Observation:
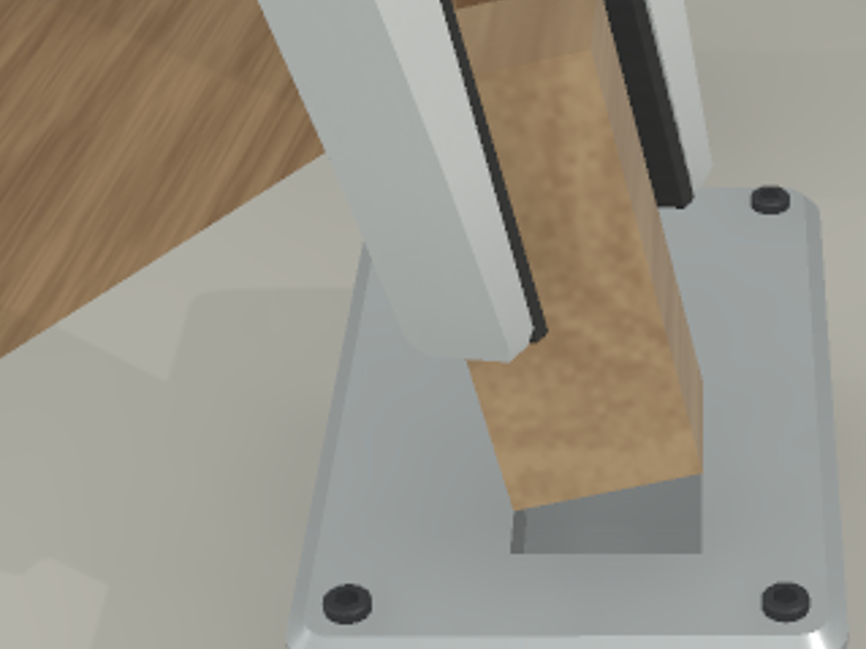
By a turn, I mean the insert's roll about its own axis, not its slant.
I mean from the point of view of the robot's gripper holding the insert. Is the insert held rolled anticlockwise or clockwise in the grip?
anticlockwise
